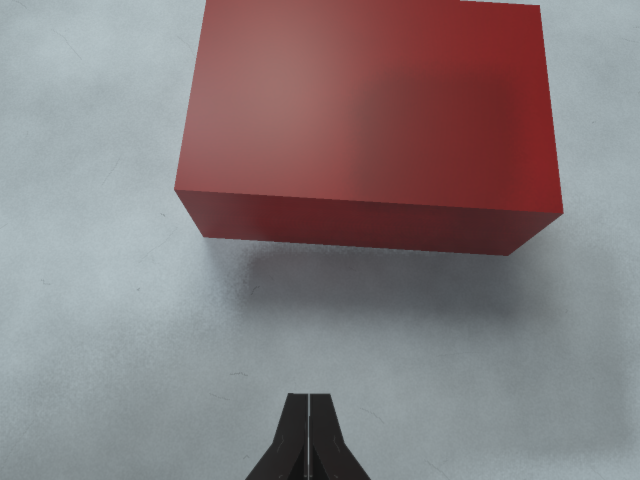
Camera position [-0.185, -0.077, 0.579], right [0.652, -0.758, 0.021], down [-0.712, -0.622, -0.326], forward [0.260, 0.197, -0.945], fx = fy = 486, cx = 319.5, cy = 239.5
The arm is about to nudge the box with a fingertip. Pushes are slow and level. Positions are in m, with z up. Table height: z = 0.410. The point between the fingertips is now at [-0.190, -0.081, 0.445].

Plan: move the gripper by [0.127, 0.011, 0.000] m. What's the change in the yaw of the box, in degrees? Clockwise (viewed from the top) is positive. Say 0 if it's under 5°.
-39

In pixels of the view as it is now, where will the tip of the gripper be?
[535, 94]

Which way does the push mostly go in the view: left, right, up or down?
up

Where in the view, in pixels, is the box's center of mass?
[364, 126]
